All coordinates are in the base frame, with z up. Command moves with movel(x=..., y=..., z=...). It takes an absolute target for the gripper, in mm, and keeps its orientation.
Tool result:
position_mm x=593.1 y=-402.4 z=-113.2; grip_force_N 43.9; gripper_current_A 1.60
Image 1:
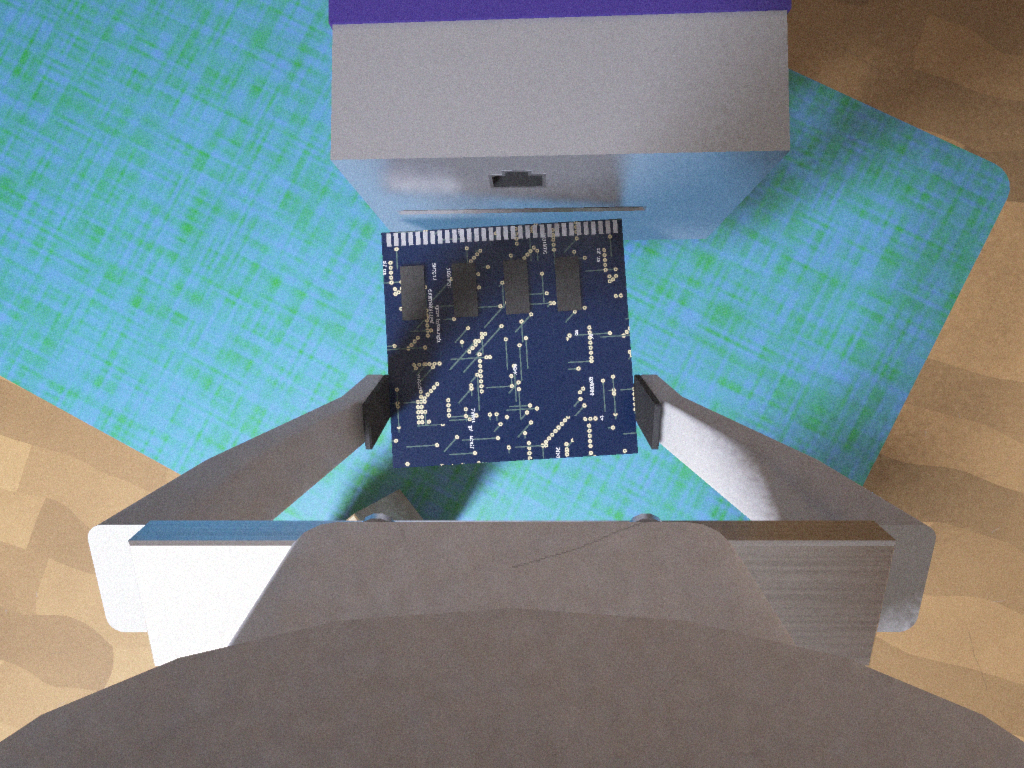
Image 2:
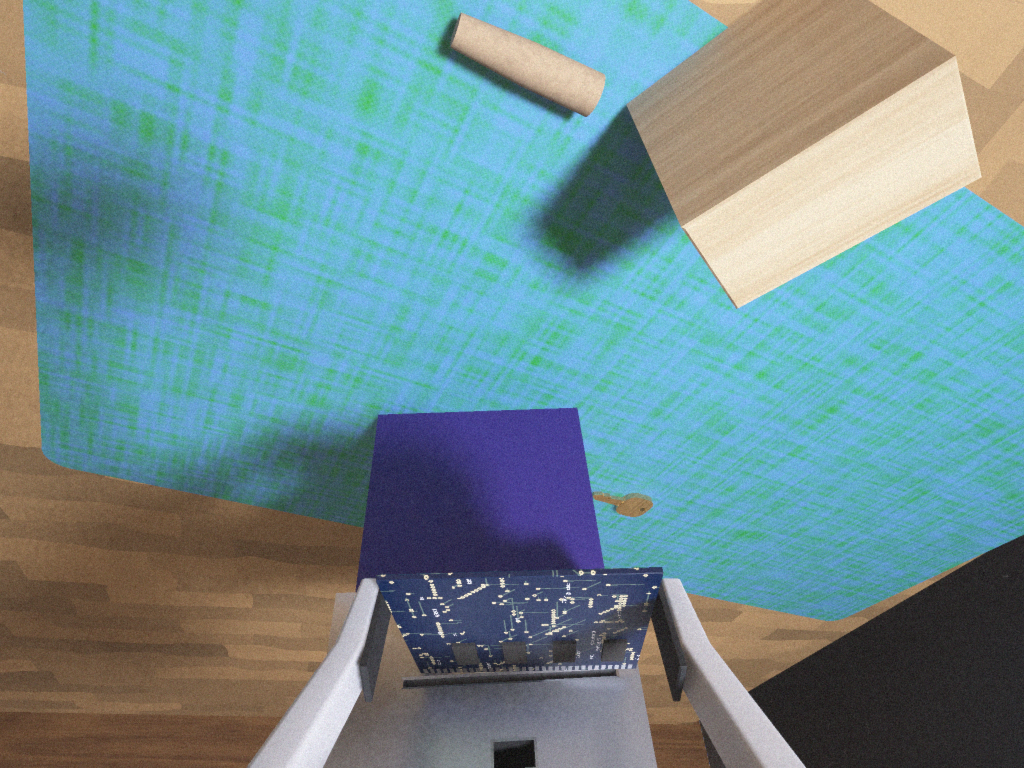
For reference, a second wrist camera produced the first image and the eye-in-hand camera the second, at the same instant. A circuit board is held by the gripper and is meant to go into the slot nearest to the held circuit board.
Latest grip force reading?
43.9 N
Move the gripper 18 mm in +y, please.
movel(x=593.1, y=-384.4, z=-113.2)
